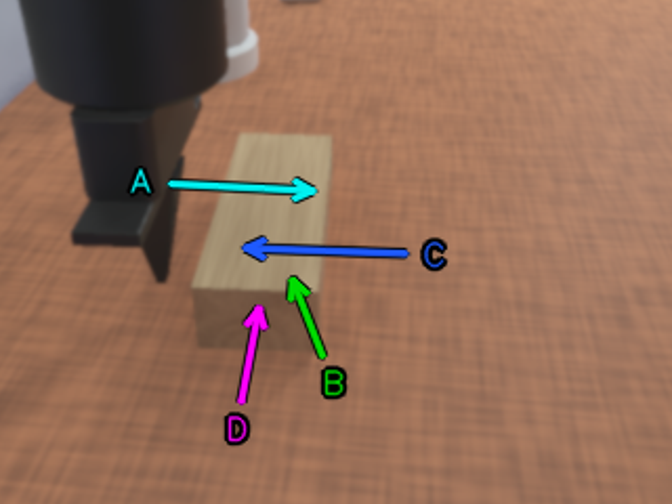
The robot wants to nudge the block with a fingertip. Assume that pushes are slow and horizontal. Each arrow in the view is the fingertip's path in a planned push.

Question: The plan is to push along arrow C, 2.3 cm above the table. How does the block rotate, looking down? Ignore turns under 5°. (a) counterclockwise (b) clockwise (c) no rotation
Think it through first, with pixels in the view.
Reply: The push goes from [405, 253] to [246, 248].
In the view, it goes mostly left.
The center of mass is at [273, 228]. Projected to the push's height, it's at [273, 214].
The push's line passes below the center of mass.
Pushing left, below the center of mass, turns it clockwise.
Answer: b
